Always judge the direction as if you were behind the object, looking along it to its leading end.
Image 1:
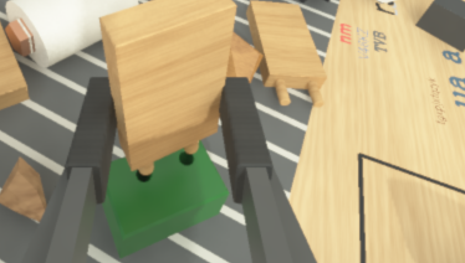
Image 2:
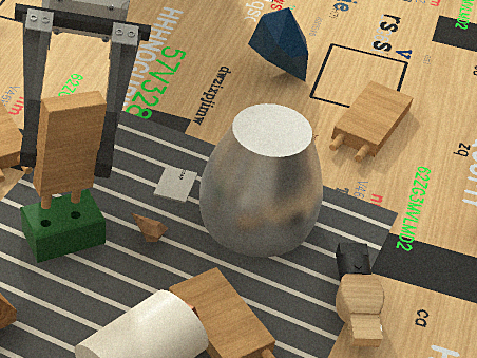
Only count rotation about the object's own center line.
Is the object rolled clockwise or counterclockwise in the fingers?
Counterclockwise

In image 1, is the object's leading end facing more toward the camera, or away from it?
Away

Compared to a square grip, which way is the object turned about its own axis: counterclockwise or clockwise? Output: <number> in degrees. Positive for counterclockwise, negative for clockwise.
26
